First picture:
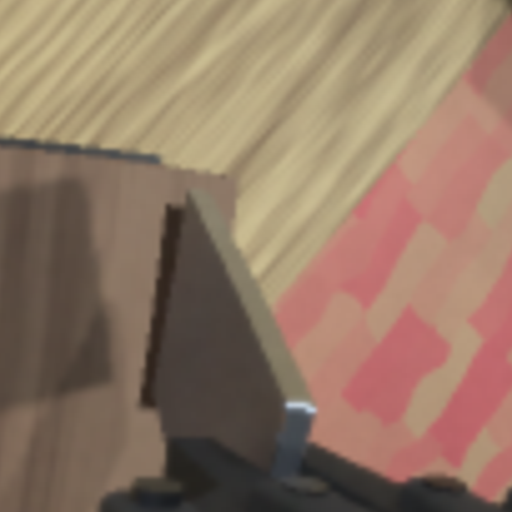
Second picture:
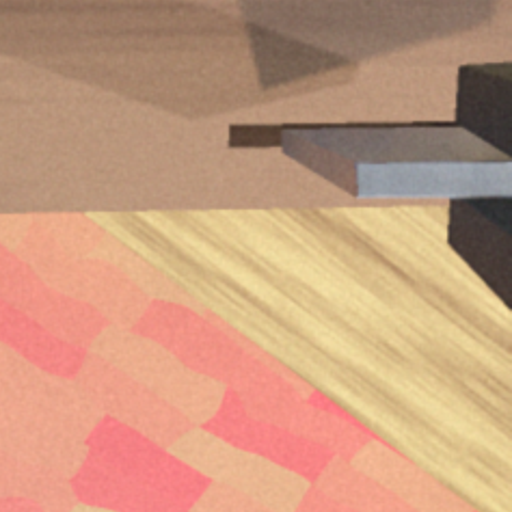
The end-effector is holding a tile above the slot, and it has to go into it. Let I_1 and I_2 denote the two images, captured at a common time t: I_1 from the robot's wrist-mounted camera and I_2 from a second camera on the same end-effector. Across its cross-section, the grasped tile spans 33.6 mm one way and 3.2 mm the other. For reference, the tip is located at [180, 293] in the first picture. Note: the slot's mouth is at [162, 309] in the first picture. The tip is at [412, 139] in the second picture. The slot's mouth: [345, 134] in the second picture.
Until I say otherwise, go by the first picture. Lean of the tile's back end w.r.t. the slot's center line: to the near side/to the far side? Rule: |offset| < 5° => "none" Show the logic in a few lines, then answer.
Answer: Tip at [180, 293]
30 mm back along its center line: [210, 381]
If it were straight, that would be at [276, 331]
The difference has a component of 35.2 px to the near side
At about 6.42 px/mm, that's 35.2 / 6.42 = 5.5 mm
Its back end leans asin(5.5 / 30) = 11° that way, so its tip points to the far side
Answer: Near side
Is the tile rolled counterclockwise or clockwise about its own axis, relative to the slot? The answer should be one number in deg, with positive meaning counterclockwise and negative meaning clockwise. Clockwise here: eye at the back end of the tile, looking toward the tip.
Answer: +3
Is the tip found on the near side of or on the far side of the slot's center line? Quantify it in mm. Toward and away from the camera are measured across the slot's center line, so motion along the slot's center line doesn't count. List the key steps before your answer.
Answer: The first picture: tip at [180, 293], slot at [162, 309]
The second picture: tip at [412, 139], slot at [345, 134]
Let g be the gap along the axis, d the offset away from the first picture's camera, and s the offset downward in the first picture
s ≈ -3.4 mm
In the first picture it looks 1.7 mm out along the axis: 0.45 g + 0.89 d + 0.02 s = 1.7
In the second picture it looks -4.8 mm across the axis (down is positive): 0.92 d + 0.38 s = -4.8
Solving: g = 11.5 mm, d = -3.8 mm
Answer: 3.8 mm to the near side
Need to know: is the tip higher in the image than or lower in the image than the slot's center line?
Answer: Higher
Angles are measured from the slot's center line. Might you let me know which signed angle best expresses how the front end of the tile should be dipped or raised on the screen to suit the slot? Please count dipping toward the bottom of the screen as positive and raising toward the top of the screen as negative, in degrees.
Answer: +18°
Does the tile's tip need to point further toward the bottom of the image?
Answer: Yes
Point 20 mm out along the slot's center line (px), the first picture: [217, 333]
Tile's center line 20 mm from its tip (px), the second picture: [443, 147]
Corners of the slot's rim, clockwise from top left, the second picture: [229, 124], [464, 120], [461, 144], [227, 148]
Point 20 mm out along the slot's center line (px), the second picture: [407, 181]
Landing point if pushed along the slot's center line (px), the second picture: [377, 115]
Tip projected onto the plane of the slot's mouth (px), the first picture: [150, 281]
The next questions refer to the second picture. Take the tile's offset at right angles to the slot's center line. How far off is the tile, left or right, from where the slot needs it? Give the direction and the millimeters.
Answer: 4.2 mm right
